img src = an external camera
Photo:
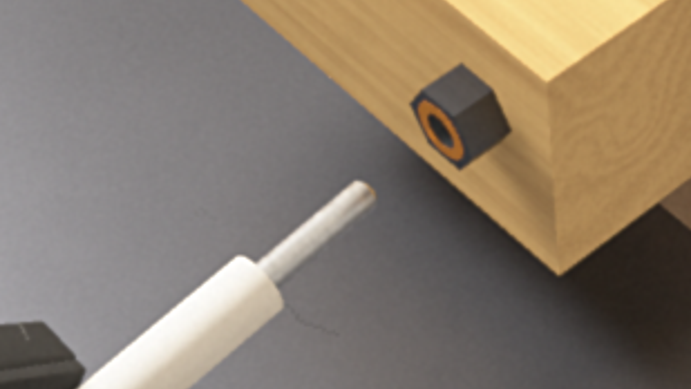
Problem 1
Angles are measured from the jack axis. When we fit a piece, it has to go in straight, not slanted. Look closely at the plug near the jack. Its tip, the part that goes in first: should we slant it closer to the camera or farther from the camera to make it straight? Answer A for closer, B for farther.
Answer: A
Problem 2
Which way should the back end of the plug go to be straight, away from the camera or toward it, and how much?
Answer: Away from the camera, 4 degrees.
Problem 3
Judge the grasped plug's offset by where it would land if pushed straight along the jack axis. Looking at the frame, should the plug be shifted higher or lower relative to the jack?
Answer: Higher
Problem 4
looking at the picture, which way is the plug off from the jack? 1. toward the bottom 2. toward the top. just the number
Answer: 1
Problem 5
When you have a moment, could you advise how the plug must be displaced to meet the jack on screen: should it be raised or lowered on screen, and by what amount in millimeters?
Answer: Raised, 1.1 mm
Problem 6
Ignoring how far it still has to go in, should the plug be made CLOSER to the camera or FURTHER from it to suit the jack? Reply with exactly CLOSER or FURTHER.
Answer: CLOSER
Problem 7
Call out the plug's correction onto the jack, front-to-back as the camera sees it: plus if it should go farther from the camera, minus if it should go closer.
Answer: -17.2 mm
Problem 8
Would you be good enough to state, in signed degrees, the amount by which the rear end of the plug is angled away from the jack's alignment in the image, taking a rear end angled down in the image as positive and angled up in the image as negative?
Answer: +5°
